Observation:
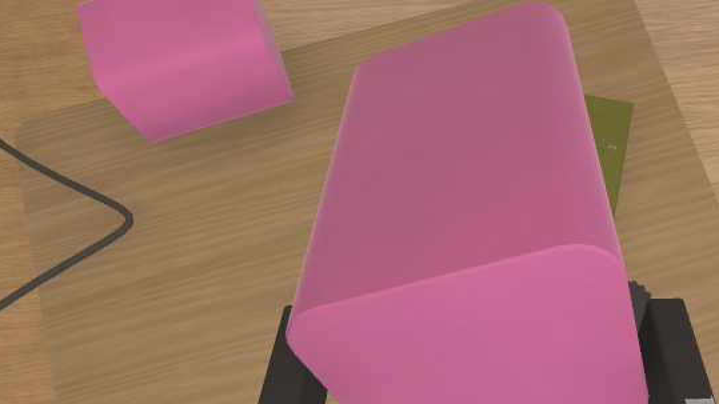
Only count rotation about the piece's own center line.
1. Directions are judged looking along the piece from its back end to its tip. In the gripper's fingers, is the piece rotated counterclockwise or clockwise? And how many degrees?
counterclockwise, 17°
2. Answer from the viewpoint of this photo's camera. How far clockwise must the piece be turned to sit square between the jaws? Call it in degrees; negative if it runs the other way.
+17
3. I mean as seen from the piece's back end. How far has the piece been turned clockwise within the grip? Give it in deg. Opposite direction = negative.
-17
